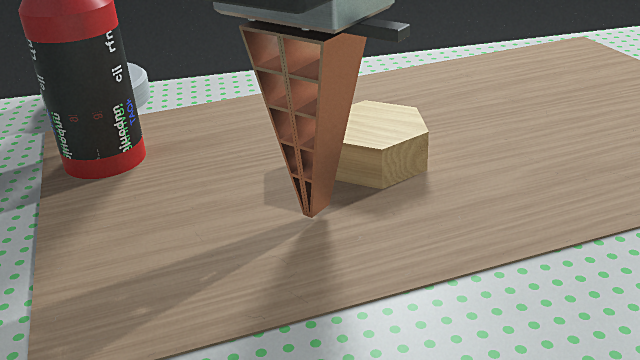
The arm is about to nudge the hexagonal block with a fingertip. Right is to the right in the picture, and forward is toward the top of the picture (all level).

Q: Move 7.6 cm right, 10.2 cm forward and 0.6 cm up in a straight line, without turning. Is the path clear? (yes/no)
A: no
